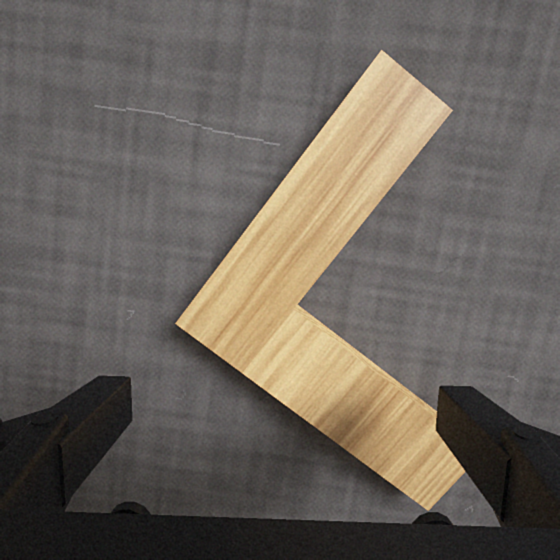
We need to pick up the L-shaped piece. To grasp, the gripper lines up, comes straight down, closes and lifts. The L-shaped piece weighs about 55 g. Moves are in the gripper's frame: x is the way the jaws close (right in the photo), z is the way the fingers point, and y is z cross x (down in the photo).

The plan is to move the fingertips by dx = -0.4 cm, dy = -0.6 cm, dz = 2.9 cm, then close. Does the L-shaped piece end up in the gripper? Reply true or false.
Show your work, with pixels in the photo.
Open fingertips: [154, 346] and [395, 352]
Their height above the table: 1.7 cm
Way in: clear.
Between the pads: nothing. They close 0.2 cm short of it.
Answer: false
